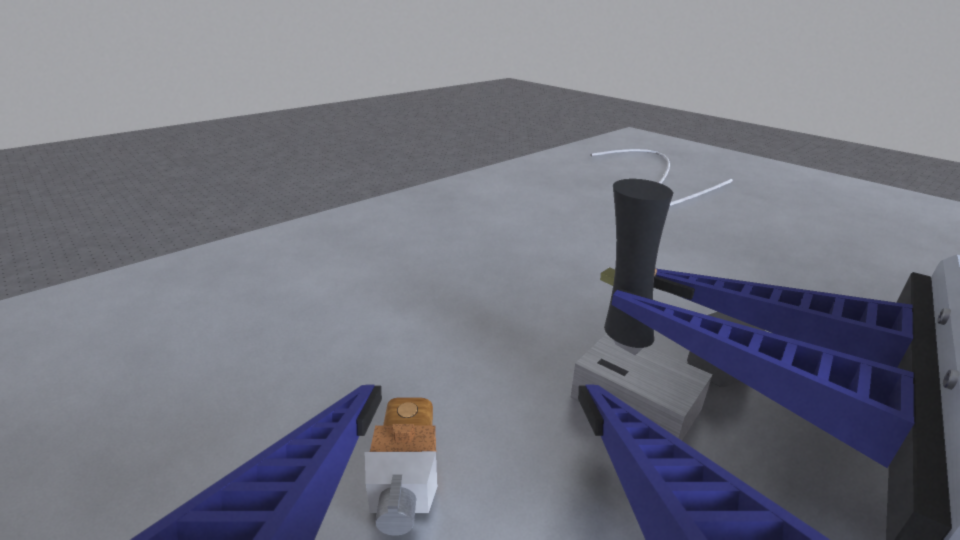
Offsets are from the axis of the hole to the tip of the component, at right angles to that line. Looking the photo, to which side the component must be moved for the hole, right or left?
Left

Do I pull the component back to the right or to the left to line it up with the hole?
left

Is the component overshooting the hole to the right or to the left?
right

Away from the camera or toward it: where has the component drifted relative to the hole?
Toward it

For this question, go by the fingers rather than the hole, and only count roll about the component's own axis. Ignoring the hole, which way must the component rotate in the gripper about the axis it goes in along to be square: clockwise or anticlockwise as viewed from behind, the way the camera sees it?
anticlockwise

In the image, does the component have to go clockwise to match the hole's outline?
No.

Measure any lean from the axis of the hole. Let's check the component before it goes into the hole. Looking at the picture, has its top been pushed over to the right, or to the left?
Left

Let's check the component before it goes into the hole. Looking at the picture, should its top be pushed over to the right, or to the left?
Right

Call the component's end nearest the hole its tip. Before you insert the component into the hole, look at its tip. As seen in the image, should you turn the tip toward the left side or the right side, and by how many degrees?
The left side, 4.3 degrees

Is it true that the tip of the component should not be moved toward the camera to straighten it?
No

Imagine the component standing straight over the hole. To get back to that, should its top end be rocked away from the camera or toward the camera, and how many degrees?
Away from the camera, 4.2 degrees.

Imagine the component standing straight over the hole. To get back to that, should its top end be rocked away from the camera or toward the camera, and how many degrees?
Away from the camera, 4.2 degrees.
